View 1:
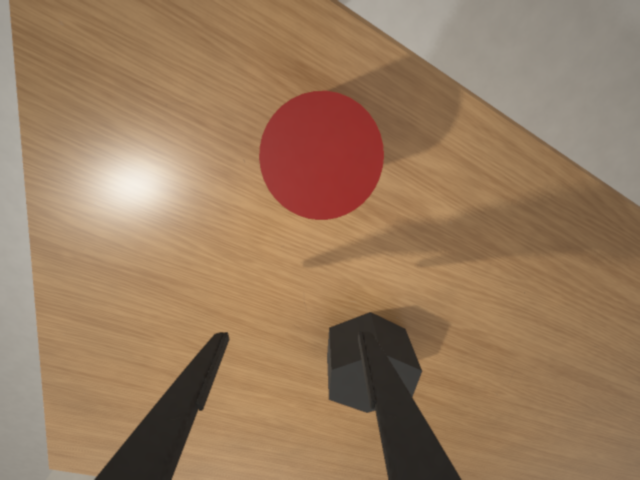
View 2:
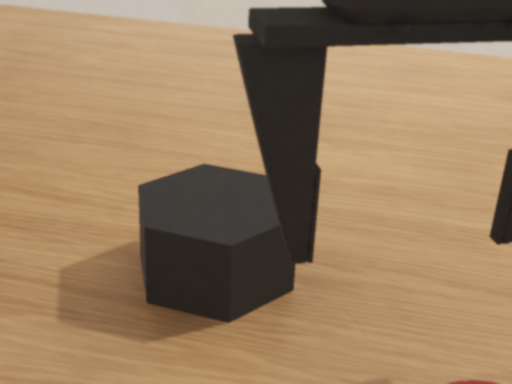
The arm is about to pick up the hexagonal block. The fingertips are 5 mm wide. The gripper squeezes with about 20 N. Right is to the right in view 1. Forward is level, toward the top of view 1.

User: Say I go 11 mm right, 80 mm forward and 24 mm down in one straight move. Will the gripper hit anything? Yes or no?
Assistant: No
